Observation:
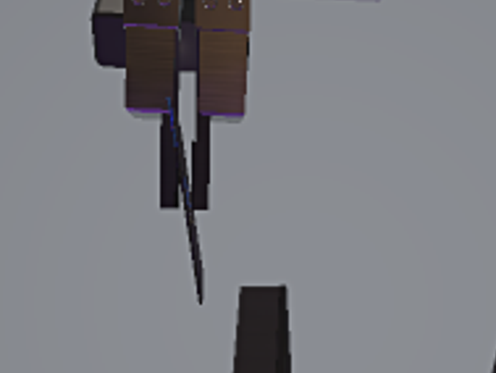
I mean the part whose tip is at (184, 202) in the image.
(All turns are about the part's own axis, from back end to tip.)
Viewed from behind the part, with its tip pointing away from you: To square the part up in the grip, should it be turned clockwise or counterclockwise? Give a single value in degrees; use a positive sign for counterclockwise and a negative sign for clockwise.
9.9
